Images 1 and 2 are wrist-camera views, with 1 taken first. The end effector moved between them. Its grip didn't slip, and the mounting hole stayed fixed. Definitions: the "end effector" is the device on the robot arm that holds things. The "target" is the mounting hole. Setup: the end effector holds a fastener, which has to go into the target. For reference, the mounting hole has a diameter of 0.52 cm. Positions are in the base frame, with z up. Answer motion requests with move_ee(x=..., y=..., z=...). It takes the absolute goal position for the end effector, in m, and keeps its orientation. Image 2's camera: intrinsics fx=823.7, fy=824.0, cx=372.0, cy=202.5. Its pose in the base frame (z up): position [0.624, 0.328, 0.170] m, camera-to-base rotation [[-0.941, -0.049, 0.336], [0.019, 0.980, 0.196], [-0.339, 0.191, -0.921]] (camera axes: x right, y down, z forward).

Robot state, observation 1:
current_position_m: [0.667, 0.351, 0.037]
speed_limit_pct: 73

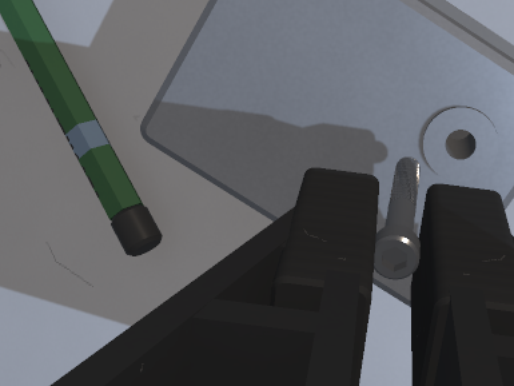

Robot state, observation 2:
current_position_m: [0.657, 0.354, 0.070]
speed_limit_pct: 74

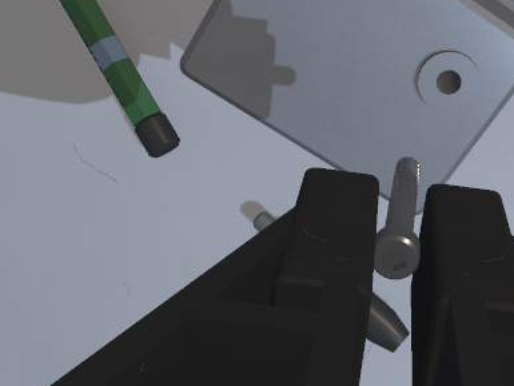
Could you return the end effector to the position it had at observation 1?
move_ee(x=0.667, y=0.351, z=0.037)

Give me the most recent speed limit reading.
74%
